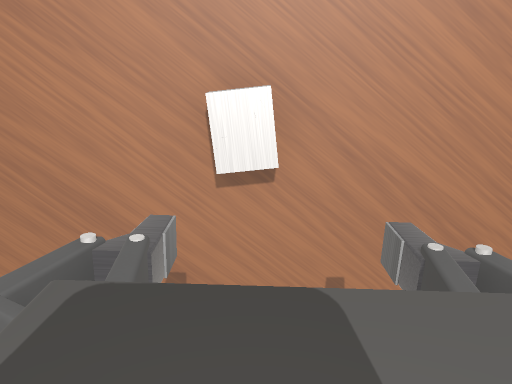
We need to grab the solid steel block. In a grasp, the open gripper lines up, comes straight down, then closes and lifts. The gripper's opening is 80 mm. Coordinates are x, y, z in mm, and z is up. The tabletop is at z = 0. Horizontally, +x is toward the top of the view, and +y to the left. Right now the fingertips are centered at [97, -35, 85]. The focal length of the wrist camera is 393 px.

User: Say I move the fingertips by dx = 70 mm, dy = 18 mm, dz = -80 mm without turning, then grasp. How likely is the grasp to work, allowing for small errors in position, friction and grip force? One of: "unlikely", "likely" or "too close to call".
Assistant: unlikely
